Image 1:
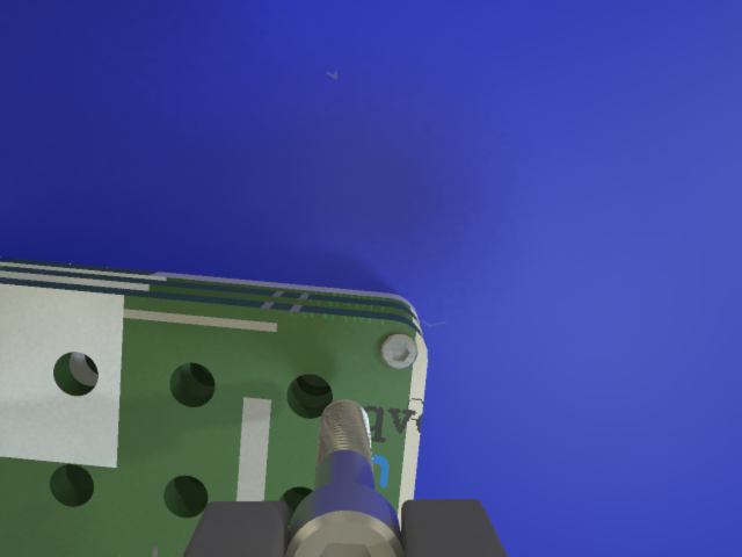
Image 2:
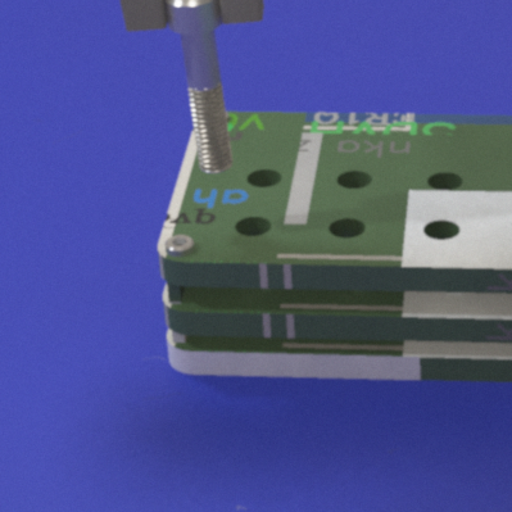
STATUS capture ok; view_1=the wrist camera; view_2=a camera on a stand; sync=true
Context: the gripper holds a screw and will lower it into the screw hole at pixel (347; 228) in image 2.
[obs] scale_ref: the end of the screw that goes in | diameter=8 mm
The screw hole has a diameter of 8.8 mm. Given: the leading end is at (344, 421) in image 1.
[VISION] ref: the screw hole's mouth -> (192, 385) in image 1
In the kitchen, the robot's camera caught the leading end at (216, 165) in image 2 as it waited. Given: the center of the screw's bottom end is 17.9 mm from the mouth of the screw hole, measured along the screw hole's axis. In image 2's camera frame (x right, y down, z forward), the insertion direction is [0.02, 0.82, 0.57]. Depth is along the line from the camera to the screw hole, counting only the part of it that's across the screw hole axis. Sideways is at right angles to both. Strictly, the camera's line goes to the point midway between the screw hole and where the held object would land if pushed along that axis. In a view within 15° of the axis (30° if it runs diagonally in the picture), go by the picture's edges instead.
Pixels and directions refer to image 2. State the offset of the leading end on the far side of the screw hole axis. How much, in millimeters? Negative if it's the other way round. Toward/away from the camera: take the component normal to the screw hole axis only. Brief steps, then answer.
Image 2: leading end at (216, 165), screw hole at (347, 228)
Image 1: leading end at (344, 421), screw hole at (192, 385)
Let g be the gap along the axis, d the offset away from image 2's camera, and s the offset to the right in image 2
s ≈ -29.9 mm
In image 2 it looks 15.5 mm out along the axis: 0.85 g + 0.53 d + 0.02 s = 15.5
In image 1 it looks 22.1 mm across the axis (right is positive): 0.72 d - 0.69 s = 22.1
Solving: g = 17.7 mm, d = 2.0 mm
Answer: 2.0
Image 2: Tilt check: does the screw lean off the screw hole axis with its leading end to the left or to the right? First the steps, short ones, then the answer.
Leading end at (216, 165)
30 mm back along its center line: (199, 49)
If it were straight, that would be at (207, 49)
The difference has a component of 7.1 px to the left
At about 4.48 px/mm, that's 7.1 / 4.48 = 1.6 mm
Its back end leans asin(1.6 / 30) = 3° that way, so its leading end points to the right
Answer: right
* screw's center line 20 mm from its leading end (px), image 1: (344, 472)
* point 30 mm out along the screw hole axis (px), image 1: (137, 443)
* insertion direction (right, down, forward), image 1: [0.03, -0.13, 0.99]
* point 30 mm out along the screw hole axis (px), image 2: (343, 117)
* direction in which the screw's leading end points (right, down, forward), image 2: [0.08, 0.82, 0.57]
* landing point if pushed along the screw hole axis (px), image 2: (221, 230)
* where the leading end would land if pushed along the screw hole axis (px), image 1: (349, 389)
